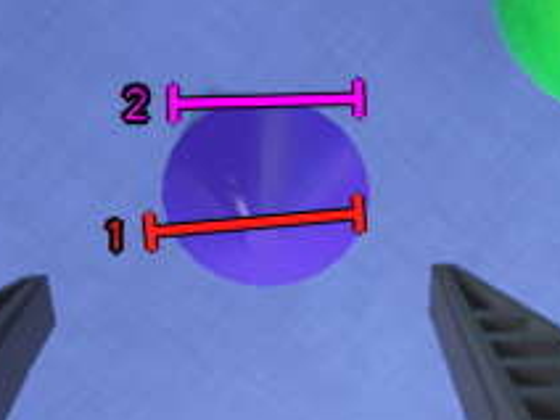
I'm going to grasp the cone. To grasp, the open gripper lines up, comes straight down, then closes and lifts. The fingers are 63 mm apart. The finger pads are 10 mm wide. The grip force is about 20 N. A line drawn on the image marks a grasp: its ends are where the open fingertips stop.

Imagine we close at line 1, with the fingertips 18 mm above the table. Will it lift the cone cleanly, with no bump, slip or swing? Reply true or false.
false
